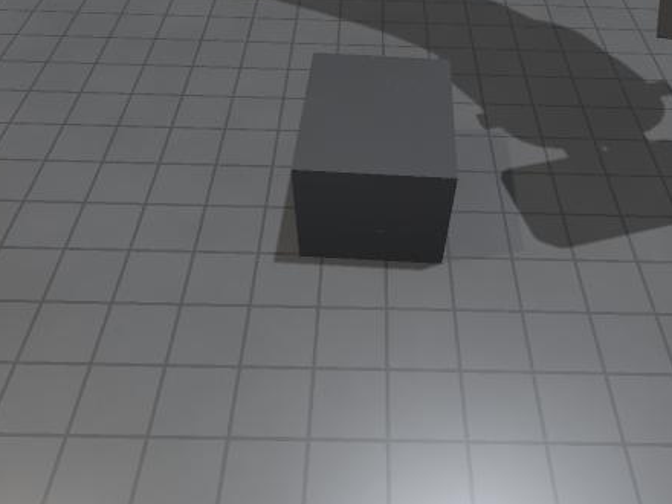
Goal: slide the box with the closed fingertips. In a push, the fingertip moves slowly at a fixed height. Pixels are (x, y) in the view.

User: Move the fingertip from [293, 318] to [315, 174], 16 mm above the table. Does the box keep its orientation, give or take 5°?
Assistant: No
